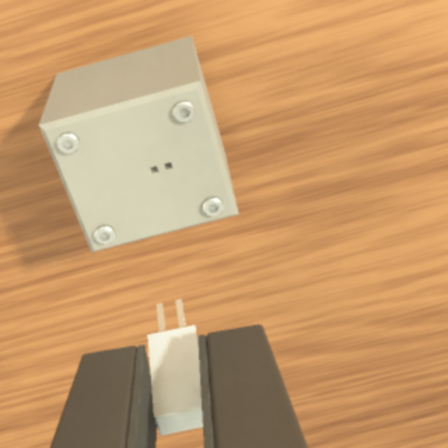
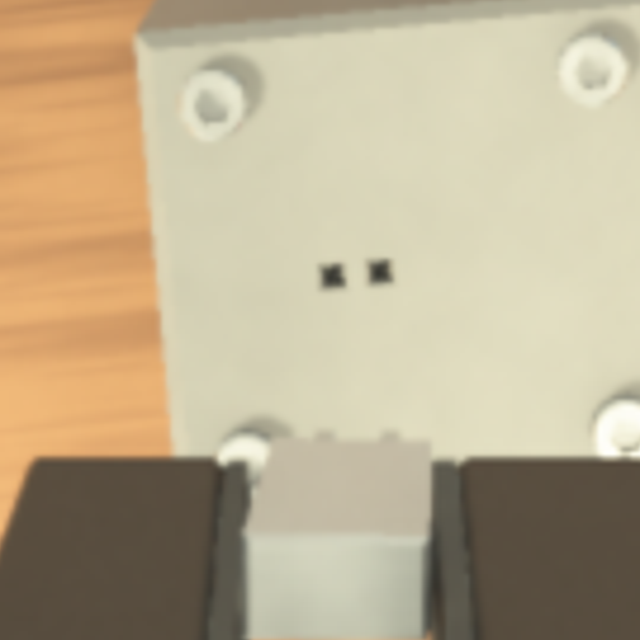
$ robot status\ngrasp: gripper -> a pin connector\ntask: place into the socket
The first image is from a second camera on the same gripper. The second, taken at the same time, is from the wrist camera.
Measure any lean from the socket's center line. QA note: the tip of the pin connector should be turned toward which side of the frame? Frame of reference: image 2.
Left

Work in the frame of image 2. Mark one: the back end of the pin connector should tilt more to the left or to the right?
right

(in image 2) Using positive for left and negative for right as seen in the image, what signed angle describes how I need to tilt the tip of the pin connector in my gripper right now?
3°

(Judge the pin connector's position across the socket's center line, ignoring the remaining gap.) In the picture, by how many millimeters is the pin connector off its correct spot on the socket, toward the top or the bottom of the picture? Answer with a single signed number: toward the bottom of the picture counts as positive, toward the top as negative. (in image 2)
-3 mm

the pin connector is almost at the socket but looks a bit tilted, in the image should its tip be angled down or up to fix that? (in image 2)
its tip should be angled up.
